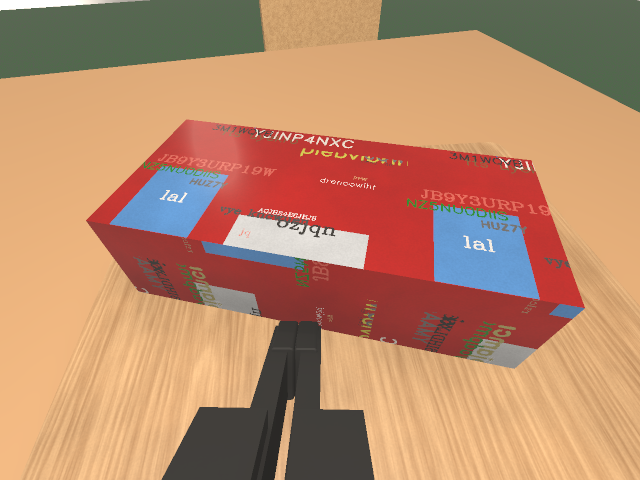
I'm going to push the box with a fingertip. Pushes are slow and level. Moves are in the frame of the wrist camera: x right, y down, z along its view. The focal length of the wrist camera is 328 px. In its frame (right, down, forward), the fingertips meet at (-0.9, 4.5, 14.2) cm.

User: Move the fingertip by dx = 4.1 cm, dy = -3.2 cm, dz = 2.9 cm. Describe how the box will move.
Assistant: It slides, and turns counterclockwise by about 20° (seen from above).

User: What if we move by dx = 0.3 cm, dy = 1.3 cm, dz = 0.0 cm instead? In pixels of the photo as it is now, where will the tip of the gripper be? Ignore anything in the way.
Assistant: (305, 373)

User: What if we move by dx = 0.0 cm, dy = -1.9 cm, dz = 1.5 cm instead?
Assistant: (301, 293)

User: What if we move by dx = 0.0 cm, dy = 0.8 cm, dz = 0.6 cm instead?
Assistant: (299, 357)

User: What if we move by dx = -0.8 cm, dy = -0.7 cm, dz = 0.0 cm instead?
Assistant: (281, 326)

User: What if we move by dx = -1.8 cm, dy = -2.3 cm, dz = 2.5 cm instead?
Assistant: (267, 282)

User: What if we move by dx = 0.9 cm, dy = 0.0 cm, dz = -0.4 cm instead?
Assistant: (319, 346)
